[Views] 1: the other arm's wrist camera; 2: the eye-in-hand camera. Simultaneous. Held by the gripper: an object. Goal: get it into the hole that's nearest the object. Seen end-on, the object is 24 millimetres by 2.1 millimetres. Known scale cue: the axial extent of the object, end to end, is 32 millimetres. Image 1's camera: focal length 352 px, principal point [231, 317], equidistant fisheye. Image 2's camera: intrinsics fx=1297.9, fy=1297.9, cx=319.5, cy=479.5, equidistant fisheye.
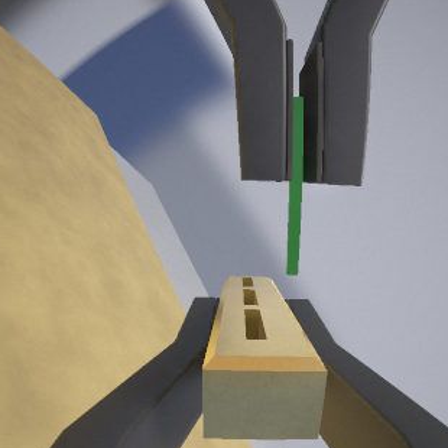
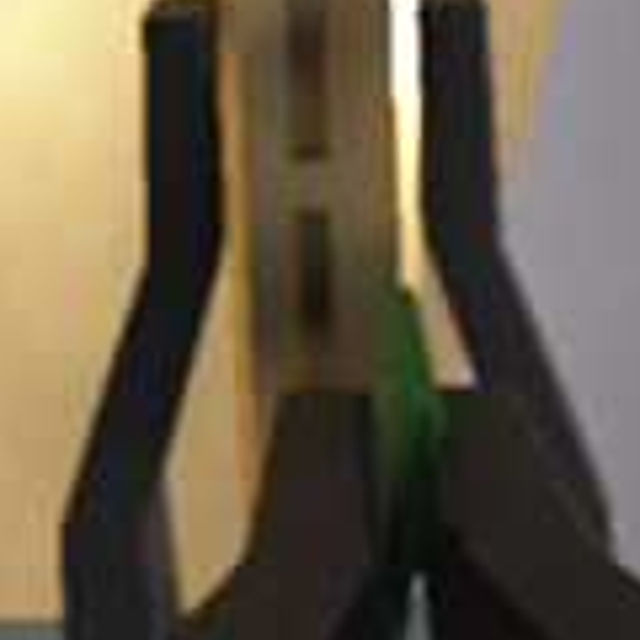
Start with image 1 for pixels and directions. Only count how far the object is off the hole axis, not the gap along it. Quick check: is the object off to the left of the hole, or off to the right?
It's off to the right.
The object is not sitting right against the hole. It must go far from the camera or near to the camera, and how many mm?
Far from the camera, by 3.8 mm.
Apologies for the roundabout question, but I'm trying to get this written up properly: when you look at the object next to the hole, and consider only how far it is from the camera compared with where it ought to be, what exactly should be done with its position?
Move it farther from the camera
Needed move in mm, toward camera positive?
-3.8 mm
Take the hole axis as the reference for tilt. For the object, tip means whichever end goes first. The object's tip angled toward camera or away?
away
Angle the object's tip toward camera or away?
toward
